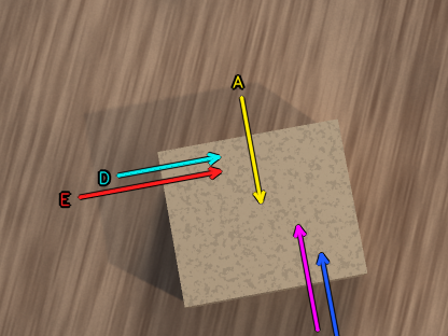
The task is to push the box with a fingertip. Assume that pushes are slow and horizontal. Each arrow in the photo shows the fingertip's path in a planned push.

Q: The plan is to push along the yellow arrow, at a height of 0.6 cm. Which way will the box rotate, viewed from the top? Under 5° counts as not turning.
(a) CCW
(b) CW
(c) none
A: c

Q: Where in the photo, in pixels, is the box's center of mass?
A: (263, 216)

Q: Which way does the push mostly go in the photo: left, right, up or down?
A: down

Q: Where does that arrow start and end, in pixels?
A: From (241, 97) to (260, 201)
